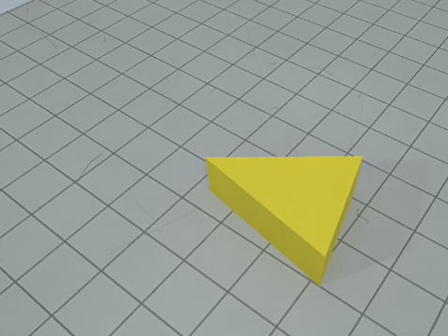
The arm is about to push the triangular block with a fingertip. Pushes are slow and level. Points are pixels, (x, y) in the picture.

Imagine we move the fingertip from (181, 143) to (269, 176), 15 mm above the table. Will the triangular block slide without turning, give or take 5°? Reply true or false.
false
